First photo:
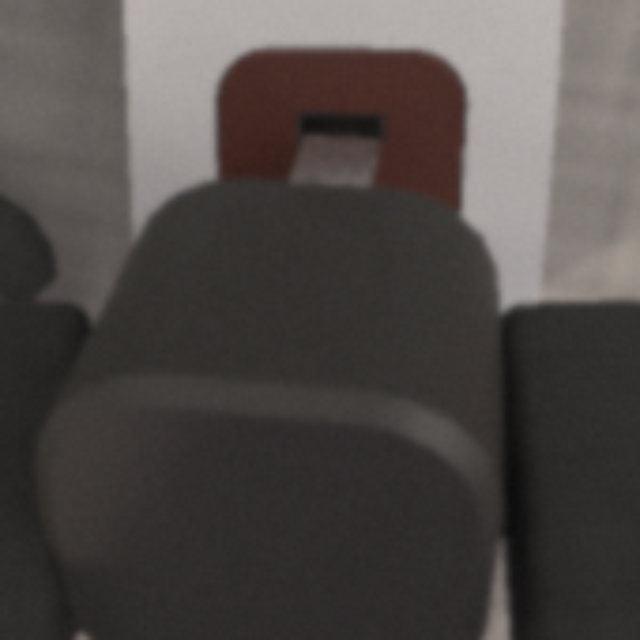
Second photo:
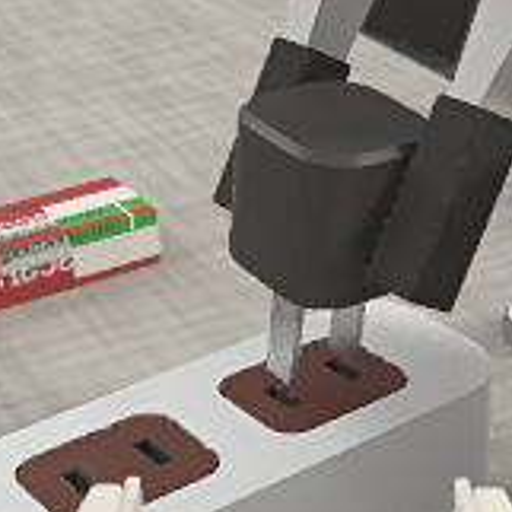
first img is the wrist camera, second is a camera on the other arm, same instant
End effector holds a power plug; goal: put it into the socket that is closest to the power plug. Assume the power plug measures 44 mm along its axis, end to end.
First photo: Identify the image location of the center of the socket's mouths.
(339, 194)
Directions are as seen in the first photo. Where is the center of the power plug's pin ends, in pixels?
(340, 209)
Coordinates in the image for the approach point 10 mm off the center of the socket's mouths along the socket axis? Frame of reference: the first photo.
(341, 243)
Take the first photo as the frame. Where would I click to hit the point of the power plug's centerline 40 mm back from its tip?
(272, 523)
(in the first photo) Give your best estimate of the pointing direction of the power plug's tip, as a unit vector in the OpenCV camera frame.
[0.14, -0.34, 0.93]
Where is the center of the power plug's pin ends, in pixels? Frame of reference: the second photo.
(312, 366)
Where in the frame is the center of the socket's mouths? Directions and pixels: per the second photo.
(313, 382)
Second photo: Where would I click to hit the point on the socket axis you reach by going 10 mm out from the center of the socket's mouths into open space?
(311, 329)
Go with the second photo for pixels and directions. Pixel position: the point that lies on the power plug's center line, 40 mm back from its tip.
(336, 142)
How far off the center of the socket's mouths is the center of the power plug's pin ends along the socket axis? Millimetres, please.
3.1 mm
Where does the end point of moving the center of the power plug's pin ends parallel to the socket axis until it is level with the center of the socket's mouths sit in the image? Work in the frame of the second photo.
(313, 382)
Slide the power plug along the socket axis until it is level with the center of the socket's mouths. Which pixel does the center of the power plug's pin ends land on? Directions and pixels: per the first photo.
(339, 194)
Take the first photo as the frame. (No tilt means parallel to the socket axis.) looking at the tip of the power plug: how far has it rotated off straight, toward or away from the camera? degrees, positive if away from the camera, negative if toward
-4°
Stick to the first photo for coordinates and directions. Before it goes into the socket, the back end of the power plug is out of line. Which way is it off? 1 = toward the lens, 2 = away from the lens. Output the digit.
2
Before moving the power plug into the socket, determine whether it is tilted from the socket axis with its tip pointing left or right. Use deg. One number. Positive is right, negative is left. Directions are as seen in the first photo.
6
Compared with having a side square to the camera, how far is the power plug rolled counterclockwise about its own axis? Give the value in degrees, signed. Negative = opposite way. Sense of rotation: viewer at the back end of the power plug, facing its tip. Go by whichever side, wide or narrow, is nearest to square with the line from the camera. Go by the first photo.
9
